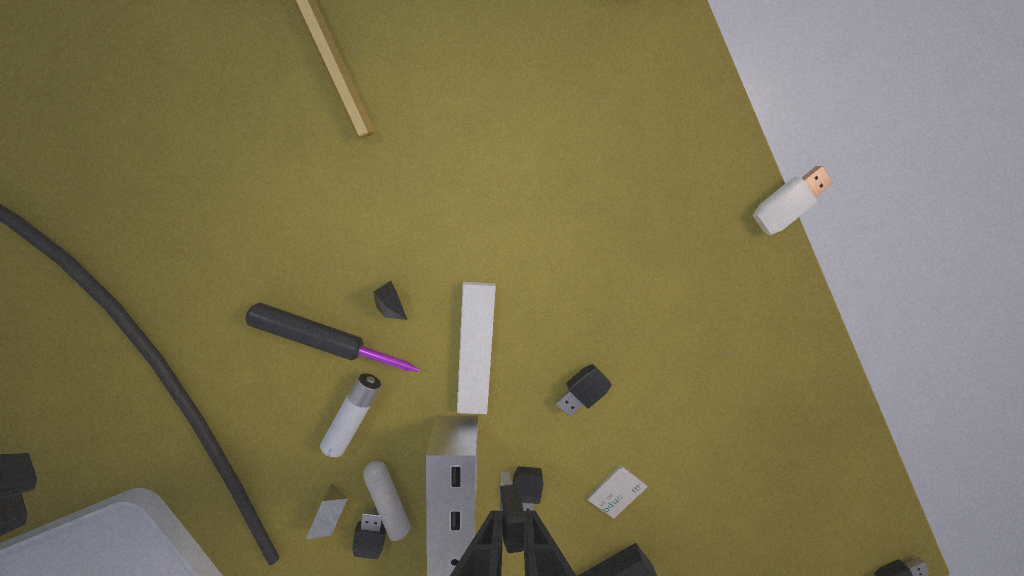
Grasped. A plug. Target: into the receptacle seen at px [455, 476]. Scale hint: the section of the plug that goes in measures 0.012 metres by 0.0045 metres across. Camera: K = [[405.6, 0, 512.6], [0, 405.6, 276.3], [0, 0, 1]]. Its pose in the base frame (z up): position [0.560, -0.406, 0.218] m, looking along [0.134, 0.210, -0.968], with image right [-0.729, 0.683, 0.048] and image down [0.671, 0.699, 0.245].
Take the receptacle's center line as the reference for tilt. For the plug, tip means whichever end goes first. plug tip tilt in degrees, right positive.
-6

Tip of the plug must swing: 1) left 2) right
2

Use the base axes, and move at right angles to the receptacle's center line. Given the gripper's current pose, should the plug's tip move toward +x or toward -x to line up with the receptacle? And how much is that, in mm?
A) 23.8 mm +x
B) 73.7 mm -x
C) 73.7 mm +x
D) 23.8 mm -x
A

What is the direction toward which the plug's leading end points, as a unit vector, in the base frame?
[0.07, -0.07, -0.99]

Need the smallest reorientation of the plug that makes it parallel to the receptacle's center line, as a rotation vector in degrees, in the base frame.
[4, 4, 0]

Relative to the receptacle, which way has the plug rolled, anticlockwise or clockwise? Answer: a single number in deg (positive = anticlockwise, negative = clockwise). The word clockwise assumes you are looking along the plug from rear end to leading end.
3

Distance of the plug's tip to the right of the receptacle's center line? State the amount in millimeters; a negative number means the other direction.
25.3

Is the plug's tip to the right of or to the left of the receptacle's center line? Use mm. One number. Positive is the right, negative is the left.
25.3

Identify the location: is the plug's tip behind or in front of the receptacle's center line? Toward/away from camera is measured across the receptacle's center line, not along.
in front
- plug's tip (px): (505, 481)
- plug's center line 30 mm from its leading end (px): (514, 533)
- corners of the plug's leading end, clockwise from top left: (500, 472), (510, 471), (510, 491), (501, 492)
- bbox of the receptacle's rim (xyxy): [451, 467, 460, 486]
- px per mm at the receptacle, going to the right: 1.9
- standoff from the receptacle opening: 13.2 mm
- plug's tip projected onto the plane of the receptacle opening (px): (504, 463)
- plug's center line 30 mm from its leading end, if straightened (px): (507, 534)
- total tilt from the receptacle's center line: 6 degrees
